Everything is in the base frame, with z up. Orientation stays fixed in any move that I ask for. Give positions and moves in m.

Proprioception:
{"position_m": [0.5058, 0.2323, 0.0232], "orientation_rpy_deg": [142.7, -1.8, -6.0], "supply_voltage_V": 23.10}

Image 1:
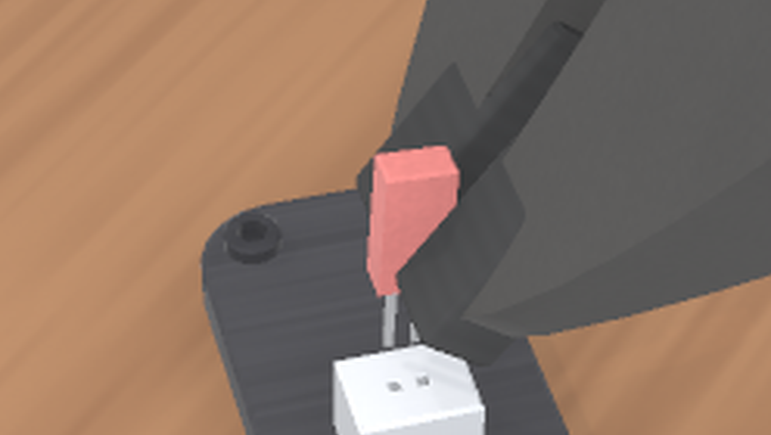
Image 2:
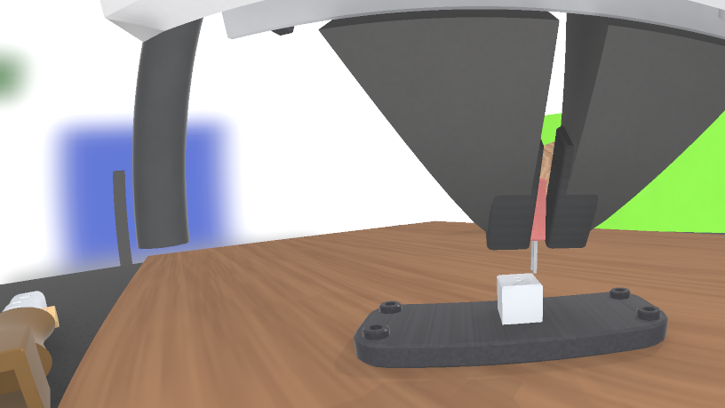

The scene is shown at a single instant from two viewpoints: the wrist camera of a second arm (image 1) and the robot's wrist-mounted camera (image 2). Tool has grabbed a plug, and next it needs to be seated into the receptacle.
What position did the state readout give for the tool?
[0.5058, 0.2323, 0.0232]
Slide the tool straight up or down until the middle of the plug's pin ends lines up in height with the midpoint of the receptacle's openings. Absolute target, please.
[0.5058, 0.2323, 0.0215]
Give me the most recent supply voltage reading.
23.10 V
